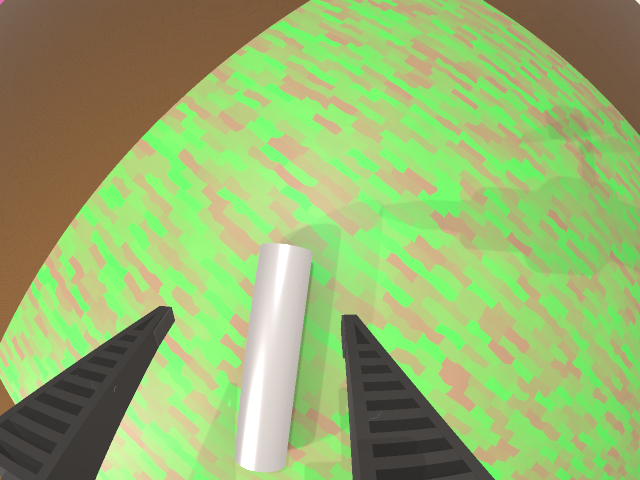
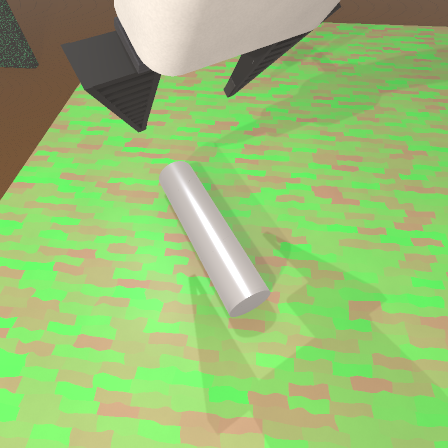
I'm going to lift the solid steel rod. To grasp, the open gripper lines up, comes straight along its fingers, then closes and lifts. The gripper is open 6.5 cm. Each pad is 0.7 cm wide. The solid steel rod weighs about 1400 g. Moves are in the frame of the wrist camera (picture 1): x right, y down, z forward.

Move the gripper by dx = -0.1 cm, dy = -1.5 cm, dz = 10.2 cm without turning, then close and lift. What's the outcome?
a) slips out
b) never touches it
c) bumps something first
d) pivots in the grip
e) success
a
